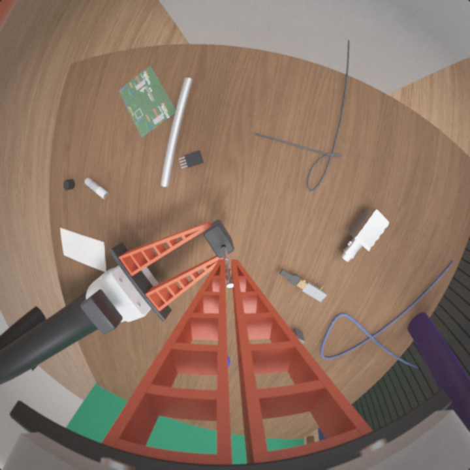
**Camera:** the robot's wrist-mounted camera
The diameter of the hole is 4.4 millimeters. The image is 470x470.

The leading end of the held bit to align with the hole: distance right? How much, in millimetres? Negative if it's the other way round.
0

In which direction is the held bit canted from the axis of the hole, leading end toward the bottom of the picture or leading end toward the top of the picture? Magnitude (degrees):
5° up

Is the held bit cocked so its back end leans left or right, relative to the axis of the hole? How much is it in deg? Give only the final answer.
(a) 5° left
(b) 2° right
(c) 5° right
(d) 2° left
b

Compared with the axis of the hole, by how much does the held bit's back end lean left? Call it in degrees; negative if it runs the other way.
-2
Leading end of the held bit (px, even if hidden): (223, 248)
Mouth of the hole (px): (223, 247)
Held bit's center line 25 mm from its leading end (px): (226, 260)
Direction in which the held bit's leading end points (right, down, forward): [-0.11, -0.26, 0.96]
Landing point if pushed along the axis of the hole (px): (223, 247)
